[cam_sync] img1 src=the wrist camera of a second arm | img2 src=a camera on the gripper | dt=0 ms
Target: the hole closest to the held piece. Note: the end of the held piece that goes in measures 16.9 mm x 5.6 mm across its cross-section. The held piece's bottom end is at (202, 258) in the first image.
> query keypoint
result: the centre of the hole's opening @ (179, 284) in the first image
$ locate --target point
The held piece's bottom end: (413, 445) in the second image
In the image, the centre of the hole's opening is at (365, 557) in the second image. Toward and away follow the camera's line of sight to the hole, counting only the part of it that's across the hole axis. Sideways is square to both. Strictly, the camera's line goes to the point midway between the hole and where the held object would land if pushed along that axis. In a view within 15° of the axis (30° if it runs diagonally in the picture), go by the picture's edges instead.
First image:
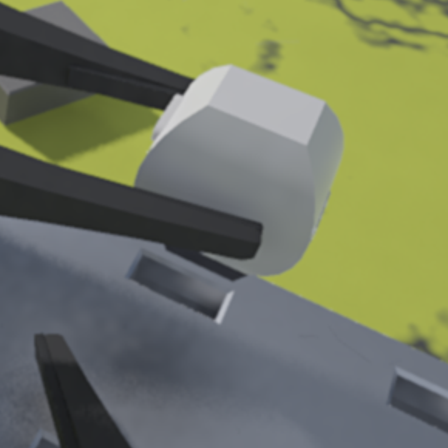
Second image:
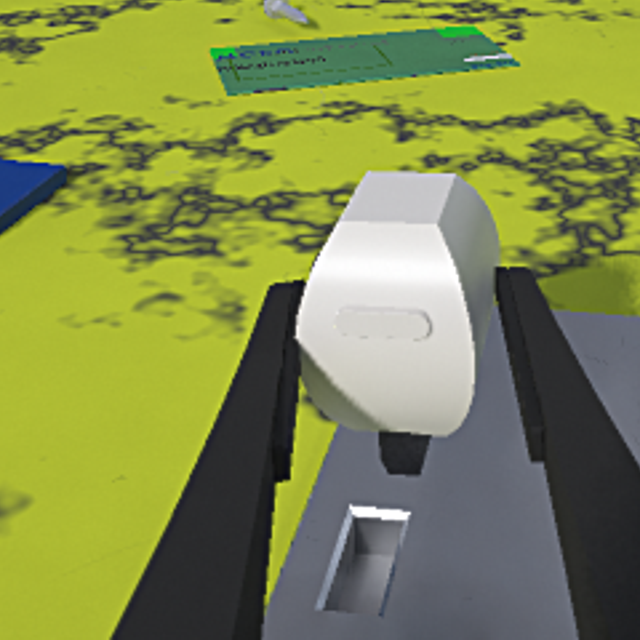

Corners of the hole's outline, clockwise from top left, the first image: (143, 251), (228, 291), (216, 318), (129, 276)
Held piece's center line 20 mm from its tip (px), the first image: (233, 183)
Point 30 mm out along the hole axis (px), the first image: (217, 186)
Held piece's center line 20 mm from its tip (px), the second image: (406, 319)
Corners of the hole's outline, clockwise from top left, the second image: (353, 510), (404, 515), (378, 611), (322, 604)
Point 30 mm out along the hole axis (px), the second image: (361, 375)
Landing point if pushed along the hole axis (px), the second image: (414, 549)
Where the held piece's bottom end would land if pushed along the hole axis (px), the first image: (180, 312)
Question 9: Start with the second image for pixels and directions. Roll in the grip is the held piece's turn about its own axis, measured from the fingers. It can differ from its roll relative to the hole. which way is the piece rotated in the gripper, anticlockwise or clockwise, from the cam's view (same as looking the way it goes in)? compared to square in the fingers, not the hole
clockwise
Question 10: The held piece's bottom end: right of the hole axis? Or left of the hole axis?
Right
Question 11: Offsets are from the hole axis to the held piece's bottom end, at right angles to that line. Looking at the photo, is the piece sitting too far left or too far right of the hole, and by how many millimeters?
Too far right, 7.1 mm
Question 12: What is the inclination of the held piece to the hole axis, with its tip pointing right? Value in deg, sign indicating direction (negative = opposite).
+2
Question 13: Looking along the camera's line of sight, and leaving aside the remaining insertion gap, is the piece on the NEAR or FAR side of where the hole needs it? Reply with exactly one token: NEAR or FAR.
FAR
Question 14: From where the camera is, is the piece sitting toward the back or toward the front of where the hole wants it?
back
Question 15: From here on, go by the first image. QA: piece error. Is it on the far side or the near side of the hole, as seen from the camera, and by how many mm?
Near side, 6.8 mm
